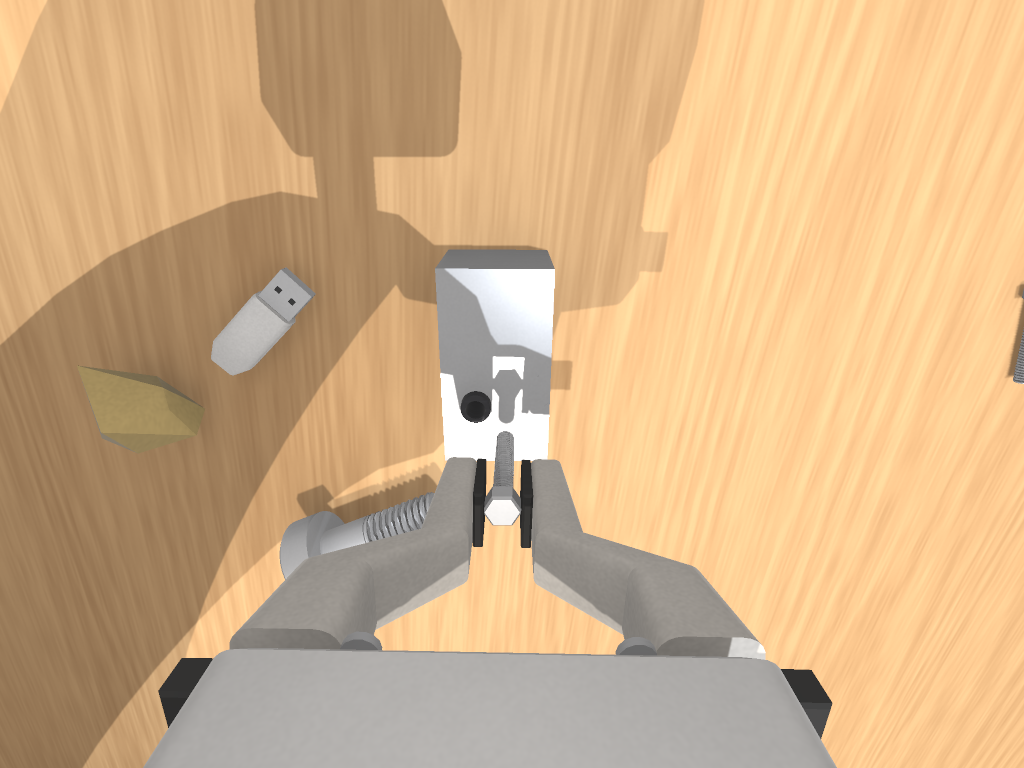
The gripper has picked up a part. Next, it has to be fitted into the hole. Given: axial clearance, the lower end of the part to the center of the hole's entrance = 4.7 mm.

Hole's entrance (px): [475, 409]
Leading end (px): [505, 438]
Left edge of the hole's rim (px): [465, 409]
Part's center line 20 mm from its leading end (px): [503, 478]
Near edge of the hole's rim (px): [476, 401]
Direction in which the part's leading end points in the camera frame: [0.01, -0.40, 0.92]
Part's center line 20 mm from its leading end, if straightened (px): [504, 478]
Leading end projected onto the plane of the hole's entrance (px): [505, 430]
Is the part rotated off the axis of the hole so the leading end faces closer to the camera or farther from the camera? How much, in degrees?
0°
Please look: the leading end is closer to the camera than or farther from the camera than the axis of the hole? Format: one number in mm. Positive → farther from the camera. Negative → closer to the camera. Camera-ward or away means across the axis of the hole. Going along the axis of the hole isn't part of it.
+6
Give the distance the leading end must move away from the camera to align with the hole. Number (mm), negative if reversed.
-6
